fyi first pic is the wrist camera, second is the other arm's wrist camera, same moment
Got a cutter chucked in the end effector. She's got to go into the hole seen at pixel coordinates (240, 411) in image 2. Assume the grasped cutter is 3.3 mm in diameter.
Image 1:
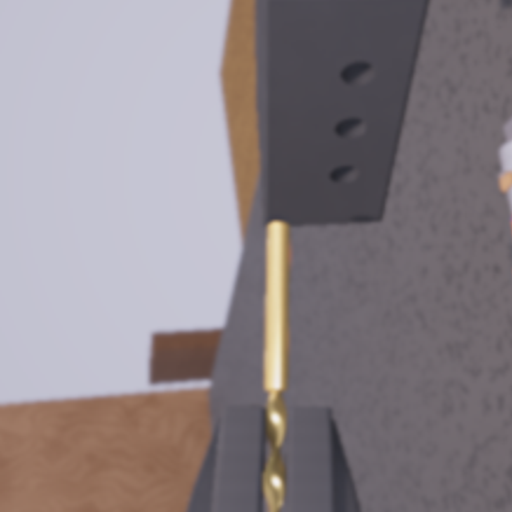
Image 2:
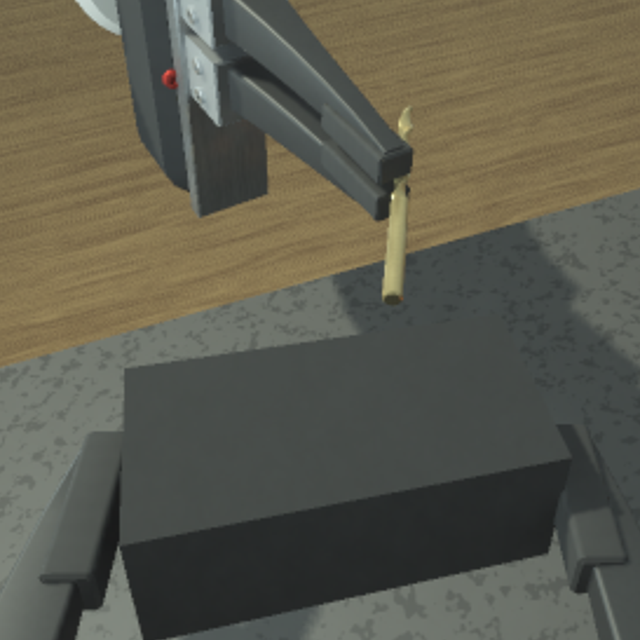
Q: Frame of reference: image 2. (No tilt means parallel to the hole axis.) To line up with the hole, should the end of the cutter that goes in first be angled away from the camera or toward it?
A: toward

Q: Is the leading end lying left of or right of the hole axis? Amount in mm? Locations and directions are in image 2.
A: right, 26 mm

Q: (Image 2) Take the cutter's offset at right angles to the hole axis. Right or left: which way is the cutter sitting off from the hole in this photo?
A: right

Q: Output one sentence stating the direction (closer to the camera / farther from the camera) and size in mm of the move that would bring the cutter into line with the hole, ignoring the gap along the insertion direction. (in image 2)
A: Move it 7 mm farther from the camera.

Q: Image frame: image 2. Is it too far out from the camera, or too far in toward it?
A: Too far in toward the camera, 7 mm.

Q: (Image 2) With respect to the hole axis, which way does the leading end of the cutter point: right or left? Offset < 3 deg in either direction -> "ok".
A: left
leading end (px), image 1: [279, 224]
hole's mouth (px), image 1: [358, 73]
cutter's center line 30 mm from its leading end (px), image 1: [275, 430]
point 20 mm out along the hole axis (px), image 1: [377, 197]
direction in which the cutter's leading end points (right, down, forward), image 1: [-0.01, -0.95, 0.32]
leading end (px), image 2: [392, 299]
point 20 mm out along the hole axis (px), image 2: [229, 320]
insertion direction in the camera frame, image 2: [0.26, 0.55, -0.79]
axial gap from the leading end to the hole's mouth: 8 mm
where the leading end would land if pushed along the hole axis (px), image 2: [404, 334]
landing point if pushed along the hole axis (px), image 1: [276, 181]

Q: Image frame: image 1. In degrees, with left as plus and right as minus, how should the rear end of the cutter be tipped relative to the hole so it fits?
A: -6°

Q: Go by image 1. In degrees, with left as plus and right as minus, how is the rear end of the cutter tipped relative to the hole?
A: +6°

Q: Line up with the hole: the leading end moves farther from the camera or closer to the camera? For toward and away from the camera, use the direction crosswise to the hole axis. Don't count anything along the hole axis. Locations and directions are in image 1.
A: closer
